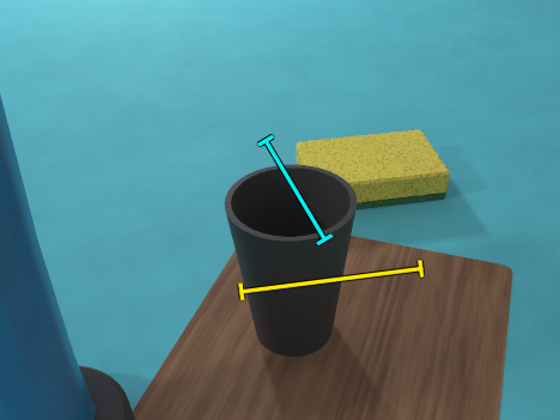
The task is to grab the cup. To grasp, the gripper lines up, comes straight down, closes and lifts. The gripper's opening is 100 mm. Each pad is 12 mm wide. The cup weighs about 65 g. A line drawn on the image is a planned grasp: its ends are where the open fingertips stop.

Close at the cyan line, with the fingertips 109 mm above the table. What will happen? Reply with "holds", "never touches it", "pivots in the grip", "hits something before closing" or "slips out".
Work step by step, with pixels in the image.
Open fingertips: [265, 140] and [324, 239]
Way in: clear.
Between the pads: nothing. They close 8 mm short of it.
Answer: never touches it
